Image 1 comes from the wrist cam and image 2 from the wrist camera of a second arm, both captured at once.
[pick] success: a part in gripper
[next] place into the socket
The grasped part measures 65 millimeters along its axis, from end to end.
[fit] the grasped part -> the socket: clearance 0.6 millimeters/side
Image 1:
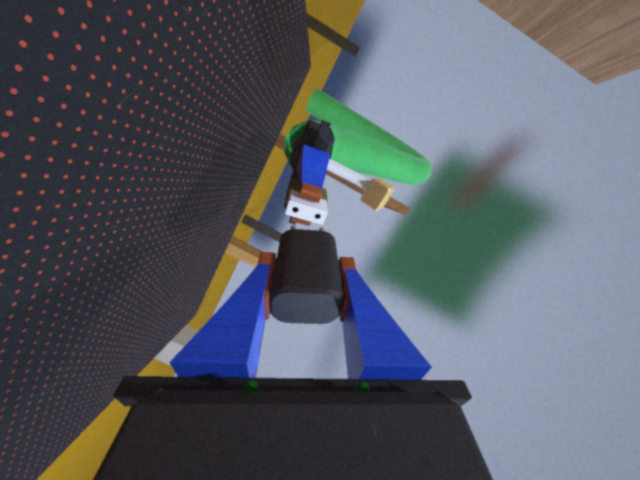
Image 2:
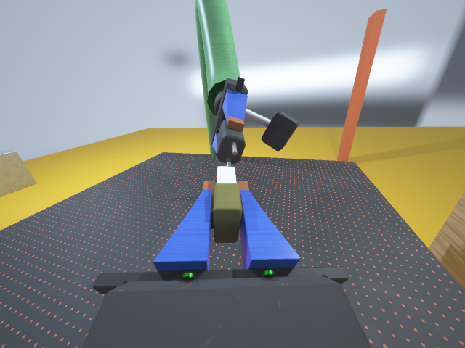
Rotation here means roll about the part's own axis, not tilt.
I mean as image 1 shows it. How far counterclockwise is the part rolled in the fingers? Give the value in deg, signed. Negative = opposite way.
0.0
